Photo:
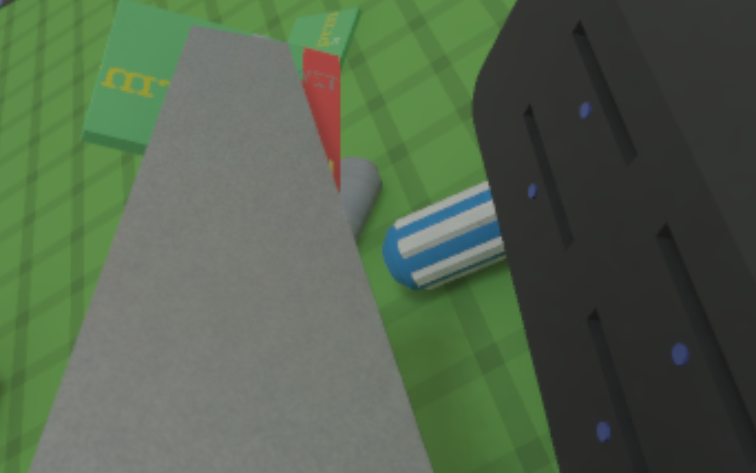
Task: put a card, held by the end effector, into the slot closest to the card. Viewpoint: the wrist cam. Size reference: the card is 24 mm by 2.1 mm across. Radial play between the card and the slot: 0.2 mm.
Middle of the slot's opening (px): [546, 172]
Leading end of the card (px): [337, 123]
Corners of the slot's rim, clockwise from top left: [530, 103], [574, 240], [565, 252], [522, 115]
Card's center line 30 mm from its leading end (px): [116, 67]
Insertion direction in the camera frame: [0.97, 0.18, 0.16]
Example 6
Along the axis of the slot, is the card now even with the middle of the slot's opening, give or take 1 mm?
No
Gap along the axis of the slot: 29.6 mm
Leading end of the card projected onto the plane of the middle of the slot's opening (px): [542, 158]
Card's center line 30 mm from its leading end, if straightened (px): [112, 86]
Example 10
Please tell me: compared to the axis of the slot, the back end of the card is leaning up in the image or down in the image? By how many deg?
Up, 4.5°
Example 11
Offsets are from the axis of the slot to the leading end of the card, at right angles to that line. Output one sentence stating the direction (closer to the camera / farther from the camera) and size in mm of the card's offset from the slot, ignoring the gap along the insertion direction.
The card is 1.7 mm farther from the camera.
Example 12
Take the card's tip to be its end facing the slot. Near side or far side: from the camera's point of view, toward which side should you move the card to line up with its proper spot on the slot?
Near side
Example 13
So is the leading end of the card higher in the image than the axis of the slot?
Yes
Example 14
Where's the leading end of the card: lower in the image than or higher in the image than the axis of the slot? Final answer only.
Higher
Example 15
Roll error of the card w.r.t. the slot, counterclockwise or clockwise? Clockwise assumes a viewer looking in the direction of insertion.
Clockwise
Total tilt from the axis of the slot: 4.6°
